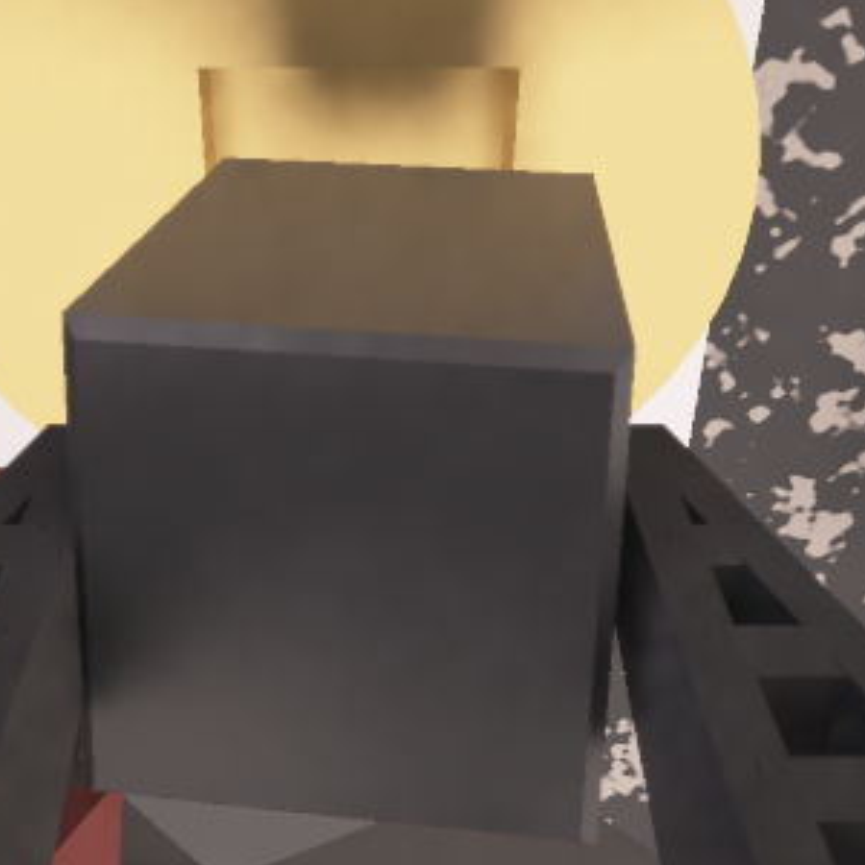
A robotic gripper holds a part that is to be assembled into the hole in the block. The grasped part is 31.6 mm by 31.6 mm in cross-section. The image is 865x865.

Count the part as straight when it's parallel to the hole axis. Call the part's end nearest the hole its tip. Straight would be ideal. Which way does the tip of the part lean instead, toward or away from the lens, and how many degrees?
Away from the lens, 15°

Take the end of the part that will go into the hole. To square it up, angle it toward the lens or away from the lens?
Toward the lens

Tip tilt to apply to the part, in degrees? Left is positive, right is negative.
+7°

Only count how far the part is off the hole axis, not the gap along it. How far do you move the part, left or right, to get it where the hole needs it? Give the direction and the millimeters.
3.8 mm left
